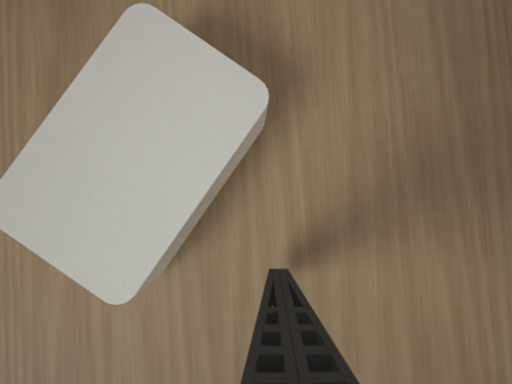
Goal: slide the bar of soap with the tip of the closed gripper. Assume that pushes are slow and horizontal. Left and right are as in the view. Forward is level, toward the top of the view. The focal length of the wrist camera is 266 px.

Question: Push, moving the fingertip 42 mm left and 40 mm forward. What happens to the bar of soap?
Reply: It slides along with almost no turn.

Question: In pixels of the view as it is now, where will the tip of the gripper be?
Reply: [166, 174]
